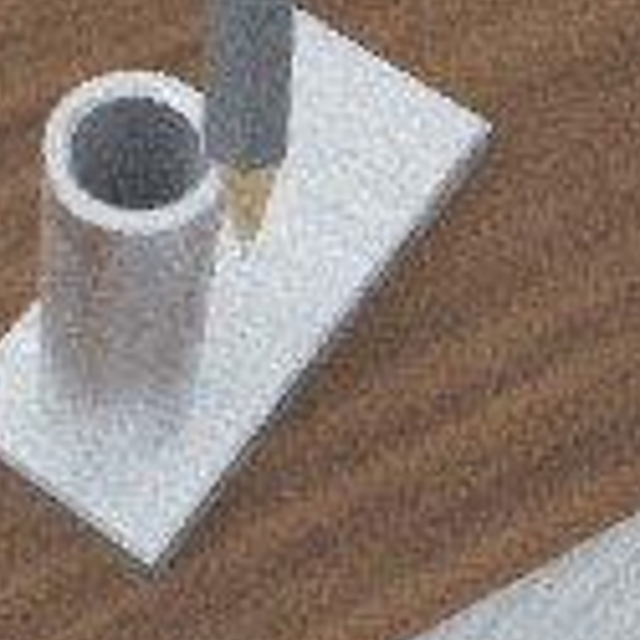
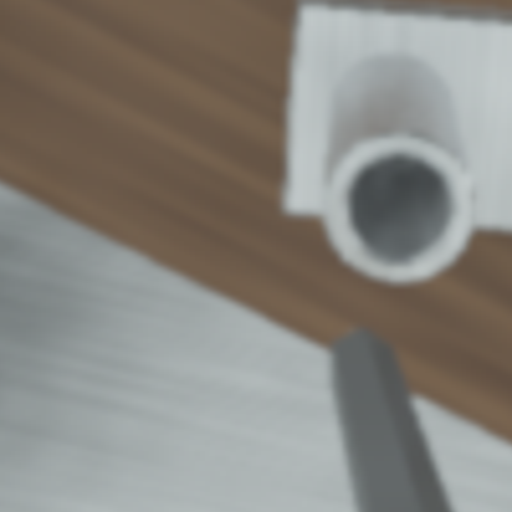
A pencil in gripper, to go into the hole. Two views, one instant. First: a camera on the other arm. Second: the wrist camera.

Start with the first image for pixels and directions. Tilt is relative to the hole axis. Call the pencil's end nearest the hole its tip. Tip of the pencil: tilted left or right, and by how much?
Right by 5.3°
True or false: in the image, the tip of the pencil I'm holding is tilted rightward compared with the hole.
True
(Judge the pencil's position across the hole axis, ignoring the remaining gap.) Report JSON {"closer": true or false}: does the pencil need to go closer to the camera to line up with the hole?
{"closer": false}
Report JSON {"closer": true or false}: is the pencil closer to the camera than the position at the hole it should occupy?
{"closer": true}
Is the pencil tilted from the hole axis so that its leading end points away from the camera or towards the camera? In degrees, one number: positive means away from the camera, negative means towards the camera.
-5.9
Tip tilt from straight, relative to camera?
5.9° toward the camera.
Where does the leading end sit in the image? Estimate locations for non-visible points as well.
x=245, y=258
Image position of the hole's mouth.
x=136, y=147
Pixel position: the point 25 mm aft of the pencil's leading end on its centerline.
x=248, y=64
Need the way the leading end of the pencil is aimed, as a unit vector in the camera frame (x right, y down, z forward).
[0.04, 0.64, 0.77]
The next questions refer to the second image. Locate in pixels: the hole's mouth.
x=400, y=208
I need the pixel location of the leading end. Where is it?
x=352, y=332
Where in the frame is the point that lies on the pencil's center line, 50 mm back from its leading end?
x=382, y=437
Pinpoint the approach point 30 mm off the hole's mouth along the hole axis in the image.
x=406, y=285
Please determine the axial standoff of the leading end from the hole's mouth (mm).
1.7 mm
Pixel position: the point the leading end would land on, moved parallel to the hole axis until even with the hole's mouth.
x=352, y=328
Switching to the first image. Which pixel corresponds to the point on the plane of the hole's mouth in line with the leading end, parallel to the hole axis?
x=243, y=267
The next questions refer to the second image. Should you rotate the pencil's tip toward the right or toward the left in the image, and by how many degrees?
Toward the right, 3.4°
